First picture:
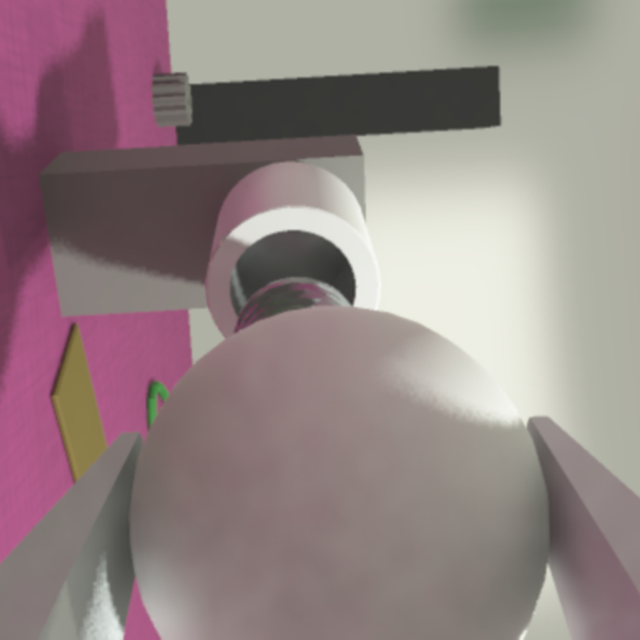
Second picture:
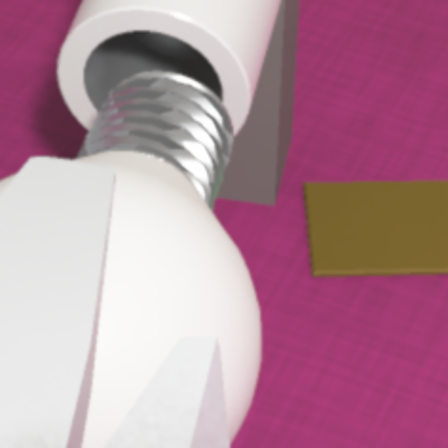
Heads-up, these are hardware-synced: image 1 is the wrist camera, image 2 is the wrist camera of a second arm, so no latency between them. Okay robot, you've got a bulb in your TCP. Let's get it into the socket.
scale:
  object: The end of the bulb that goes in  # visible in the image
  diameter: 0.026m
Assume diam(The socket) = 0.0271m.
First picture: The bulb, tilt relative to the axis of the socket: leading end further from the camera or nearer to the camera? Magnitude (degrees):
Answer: 1 degree further
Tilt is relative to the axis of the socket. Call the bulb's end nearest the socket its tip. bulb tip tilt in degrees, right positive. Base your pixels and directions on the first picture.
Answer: -5
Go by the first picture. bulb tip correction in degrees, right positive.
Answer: 5
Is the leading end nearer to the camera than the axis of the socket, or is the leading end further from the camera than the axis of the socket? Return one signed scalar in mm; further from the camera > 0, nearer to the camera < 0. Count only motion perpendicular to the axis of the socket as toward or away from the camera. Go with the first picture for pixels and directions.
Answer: 5.2
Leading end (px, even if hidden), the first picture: (295, 333)
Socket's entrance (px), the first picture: (293, 289)
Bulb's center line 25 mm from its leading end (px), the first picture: (309, 391)
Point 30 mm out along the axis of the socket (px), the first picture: (295, 354)
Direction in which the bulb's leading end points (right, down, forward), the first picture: [-0.09, -0.32, 0.94]
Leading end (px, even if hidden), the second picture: (168, 125)
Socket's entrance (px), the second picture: (152, 87)
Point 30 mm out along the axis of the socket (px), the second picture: (114, 193)
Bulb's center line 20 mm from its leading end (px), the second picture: (141, 190)
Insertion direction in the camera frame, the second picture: [0.14, -0.56, 0.81]
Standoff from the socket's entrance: 10.3 mm
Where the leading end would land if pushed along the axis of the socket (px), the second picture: (180, 90)
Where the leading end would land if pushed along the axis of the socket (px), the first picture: (294, 312)
